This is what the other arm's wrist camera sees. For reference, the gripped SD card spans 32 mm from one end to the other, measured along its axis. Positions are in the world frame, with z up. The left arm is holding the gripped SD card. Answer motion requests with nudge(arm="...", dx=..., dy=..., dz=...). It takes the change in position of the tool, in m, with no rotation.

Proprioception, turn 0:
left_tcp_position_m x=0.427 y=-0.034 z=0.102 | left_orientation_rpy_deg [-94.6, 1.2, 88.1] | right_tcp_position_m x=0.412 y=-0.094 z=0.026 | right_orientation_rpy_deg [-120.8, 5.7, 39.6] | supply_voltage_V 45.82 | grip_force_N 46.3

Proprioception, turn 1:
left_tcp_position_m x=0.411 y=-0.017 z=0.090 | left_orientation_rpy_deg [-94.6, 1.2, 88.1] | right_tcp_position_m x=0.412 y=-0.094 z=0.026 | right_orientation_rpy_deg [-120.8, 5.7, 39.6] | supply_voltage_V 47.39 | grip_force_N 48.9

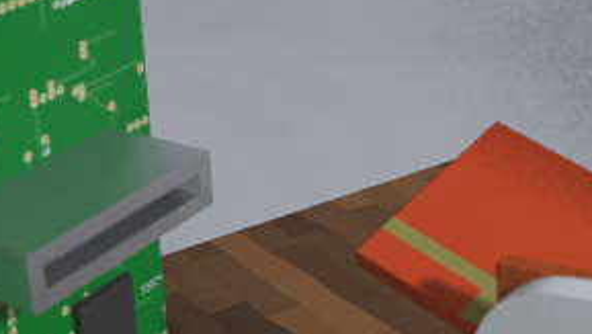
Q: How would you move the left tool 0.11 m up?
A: nudge(arm="left", dx=0.000, dy=0.000, dz=0.110)
